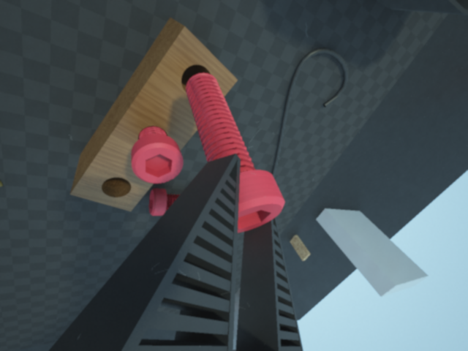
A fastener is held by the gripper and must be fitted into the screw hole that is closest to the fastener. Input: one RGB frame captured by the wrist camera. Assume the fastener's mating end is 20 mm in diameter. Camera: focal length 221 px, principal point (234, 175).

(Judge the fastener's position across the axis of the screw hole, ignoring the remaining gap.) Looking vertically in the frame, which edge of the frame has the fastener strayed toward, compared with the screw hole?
The top edge
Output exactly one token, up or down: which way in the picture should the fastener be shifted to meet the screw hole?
down
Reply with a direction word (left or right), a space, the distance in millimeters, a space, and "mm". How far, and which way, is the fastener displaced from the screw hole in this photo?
left 2.2 mm
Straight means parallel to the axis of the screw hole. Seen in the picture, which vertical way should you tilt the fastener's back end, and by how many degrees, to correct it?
Up, 18°
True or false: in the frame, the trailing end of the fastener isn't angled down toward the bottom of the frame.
False
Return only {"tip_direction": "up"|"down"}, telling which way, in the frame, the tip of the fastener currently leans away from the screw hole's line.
{"tip_direction": "up"}
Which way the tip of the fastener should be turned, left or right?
It should be turned to the left.
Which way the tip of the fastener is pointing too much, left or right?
It points too much to the right.
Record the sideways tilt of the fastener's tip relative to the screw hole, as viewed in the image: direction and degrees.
Right, 2°
